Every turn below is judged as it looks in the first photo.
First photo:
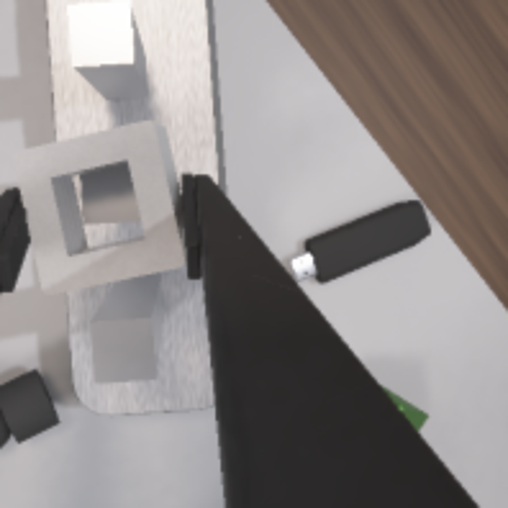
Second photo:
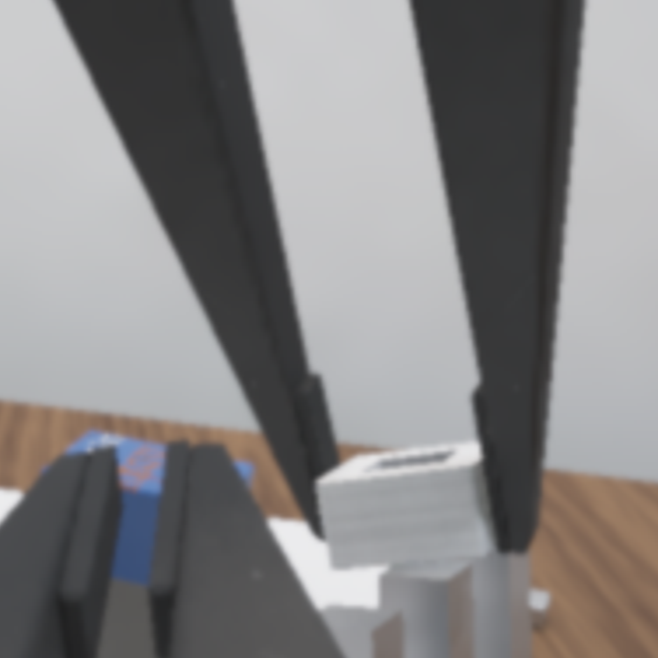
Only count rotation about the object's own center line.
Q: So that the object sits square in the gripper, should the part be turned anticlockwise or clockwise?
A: Clockwise
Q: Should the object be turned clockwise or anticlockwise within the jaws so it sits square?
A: Clockwise
